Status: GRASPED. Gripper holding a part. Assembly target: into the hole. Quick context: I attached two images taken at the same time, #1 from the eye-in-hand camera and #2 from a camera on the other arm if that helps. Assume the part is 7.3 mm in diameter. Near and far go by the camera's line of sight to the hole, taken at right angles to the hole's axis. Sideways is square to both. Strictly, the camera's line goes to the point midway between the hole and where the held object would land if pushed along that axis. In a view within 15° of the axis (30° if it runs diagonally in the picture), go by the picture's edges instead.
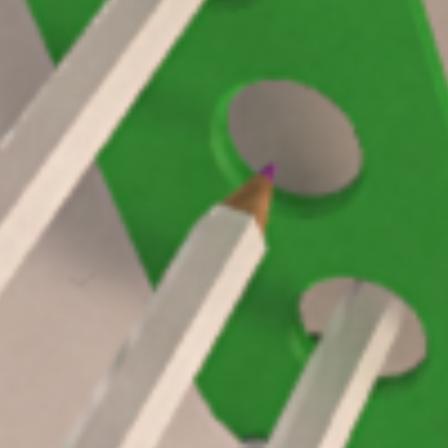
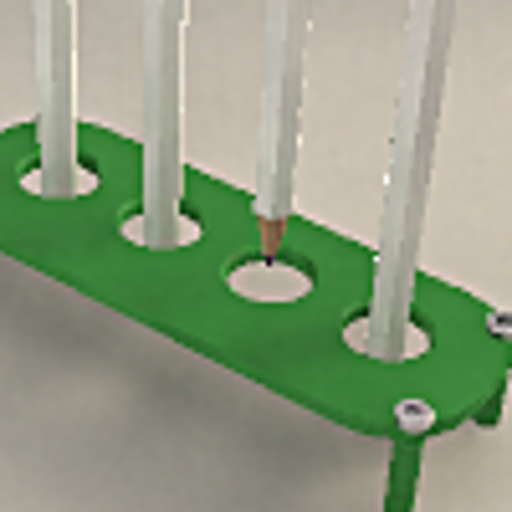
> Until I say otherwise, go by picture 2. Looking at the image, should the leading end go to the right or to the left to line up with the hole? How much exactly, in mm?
Right, 0.3 mm
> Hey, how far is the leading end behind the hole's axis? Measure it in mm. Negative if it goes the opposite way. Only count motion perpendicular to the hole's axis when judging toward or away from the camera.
-1.1
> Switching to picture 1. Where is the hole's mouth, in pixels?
(287, 149)
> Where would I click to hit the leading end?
(271, 166)
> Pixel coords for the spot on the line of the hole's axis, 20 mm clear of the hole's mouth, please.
(220, 264)
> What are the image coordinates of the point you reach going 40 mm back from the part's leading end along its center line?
(125, 415)
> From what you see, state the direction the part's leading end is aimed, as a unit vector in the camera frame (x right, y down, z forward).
[0.30, -0.69, 0.66]
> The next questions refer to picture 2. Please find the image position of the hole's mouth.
(270, 273)
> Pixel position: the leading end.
(269, 266)
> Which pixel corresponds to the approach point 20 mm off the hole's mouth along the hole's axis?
(277, 176)
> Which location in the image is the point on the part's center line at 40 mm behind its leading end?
(285, 59)
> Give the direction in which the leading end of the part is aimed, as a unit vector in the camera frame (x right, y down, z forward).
[-0.06, 0.75, 0.66]
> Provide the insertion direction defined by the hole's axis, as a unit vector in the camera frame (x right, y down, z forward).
[-0.06, 0.75, 0.66]
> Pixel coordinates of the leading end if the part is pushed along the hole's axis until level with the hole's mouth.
(268, 276)
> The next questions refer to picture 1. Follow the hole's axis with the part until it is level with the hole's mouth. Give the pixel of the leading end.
(279, 153)
